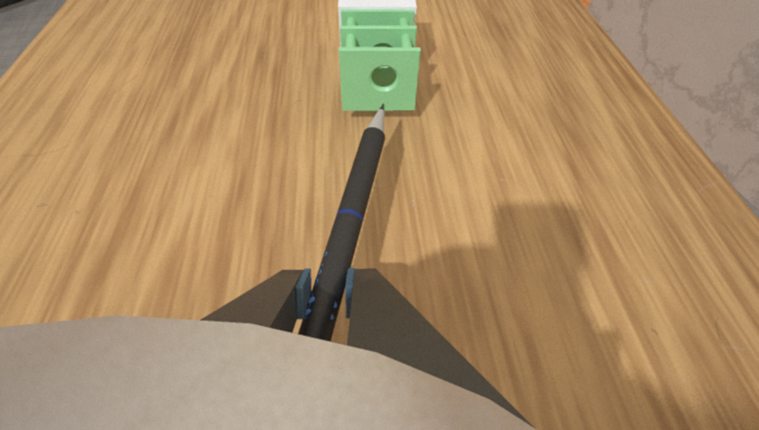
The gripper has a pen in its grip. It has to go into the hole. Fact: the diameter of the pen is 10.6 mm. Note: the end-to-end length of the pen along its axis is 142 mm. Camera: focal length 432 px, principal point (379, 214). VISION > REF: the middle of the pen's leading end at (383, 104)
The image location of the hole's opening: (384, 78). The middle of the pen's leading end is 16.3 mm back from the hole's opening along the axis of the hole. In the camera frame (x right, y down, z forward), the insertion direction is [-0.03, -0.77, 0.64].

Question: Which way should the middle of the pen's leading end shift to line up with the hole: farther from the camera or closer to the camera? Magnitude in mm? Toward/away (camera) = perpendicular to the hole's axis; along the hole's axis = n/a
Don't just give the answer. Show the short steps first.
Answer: Leading end at (383, 104), hole at (384, 78)
Gap along the axis ≈ 16.3 mm
Pushed straight in, it lands at (382, 85)
Its miss has a component of 6.3 px farther from the camera
Scale that way ≈ 1.71 px/mm
Offset = 6.3 / 1.71 = 3.7 mm
Answer: closer, 3.7 mm
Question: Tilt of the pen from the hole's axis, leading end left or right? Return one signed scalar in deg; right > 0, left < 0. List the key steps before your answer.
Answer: Leading end at (383, 104)
50 mm back along its center line: (362, 175)
If it were straight, that would be at (387, 176)
The difference has a component of 25.0 px left
At about 2.39 px/mm, that's 25.0 / 2.39 = 10.5 mm
Its back end leans asin(10.5 / 50) = 12° that way, so its leading end points right
Answer: 12
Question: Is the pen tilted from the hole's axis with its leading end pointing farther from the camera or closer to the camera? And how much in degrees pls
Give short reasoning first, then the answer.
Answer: Leading end at (383, 104)
50 mm back along its center line: (362, 175)
If it were straight, that would be at (387, 176)
The difference has a component of 1.3 px closer to the camera
At about 1.69 px/mm, that's 1.3 / 1.69 = 0.8 mm
Its back end leans asin(0.8 / 50) = 1° that way, so its leading end points farther from the camera
Answer: farther, 1°
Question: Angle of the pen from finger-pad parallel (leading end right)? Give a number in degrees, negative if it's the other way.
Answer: 12
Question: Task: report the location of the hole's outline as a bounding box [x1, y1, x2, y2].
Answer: [371, 67, 396, 89]
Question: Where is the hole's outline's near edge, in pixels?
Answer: (383, 67)
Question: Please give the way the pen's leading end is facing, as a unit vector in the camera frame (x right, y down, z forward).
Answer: [0.18, -0.75, 0.63]
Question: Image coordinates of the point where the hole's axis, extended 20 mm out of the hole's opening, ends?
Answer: (385, 102)
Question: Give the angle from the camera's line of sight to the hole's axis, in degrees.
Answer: 33°
